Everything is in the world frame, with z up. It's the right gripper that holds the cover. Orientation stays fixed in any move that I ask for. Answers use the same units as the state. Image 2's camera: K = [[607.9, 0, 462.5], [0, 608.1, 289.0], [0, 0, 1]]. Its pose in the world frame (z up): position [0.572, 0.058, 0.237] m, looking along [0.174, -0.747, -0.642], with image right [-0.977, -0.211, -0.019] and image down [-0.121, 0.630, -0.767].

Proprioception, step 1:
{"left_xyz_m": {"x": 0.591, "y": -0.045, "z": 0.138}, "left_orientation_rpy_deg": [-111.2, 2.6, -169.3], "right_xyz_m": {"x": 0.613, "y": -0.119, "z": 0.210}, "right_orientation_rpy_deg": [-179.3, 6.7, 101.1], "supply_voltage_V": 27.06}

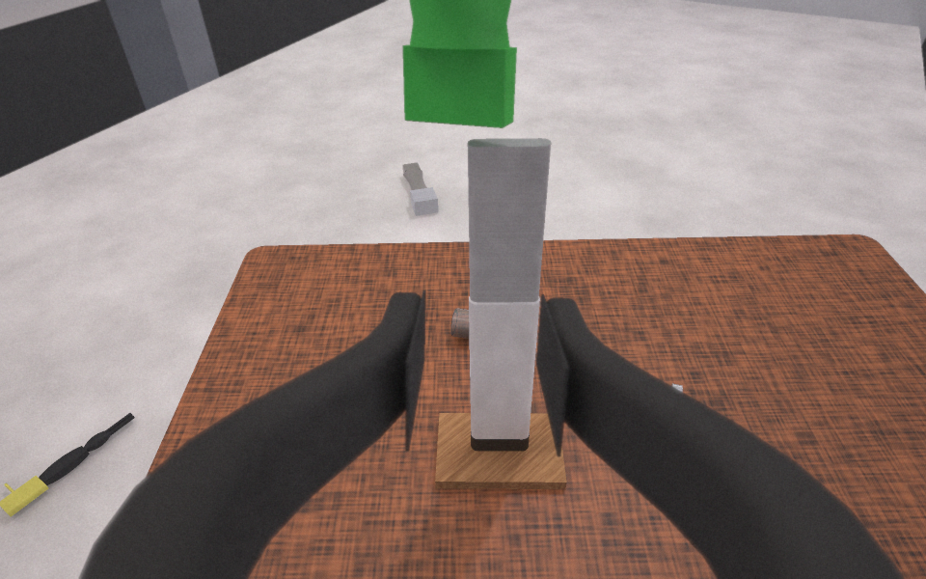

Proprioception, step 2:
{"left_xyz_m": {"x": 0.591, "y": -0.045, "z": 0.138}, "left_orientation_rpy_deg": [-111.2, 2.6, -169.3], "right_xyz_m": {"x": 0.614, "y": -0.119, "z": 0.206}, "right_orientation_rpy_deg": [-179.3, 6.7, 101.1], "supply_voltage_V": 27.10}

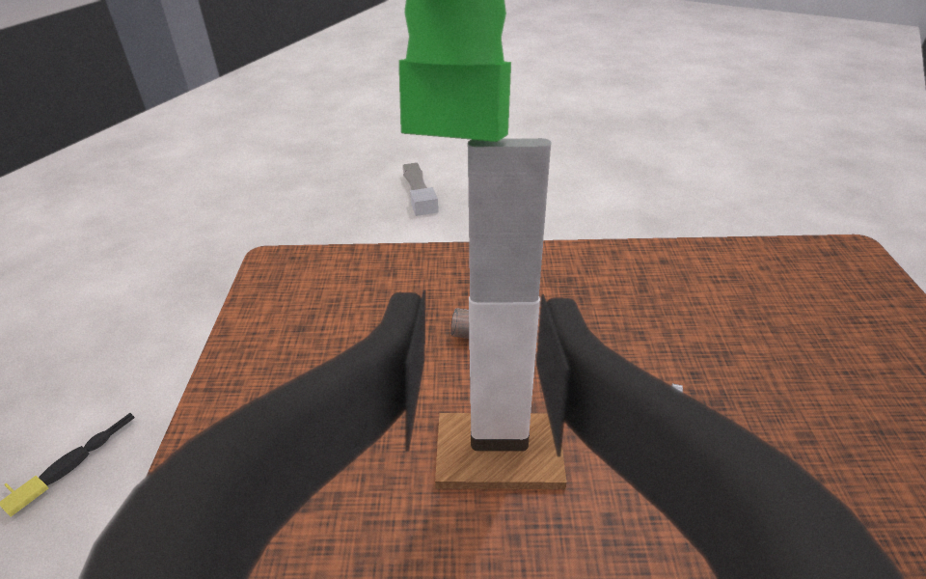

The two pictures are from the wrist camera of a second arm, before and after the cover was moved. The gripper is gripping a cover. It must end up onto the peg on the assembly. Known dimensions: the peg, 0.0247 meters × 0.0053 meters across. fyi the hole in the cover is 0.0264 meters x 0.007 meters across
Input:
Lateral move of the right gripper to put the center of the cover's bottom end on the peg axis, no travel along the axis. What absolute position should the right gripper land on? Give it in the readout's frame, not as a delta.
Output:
{"x": 0.598, "y": -0.121, "z": 0.206}

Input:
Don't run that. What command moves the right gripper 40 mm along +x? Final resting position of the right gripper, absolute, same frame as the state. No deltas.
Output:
{"x": 0.654, "y": -0.119, "z": 0.206}

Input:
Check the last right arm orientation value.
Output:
[-179.3, 6.7, 101.1]
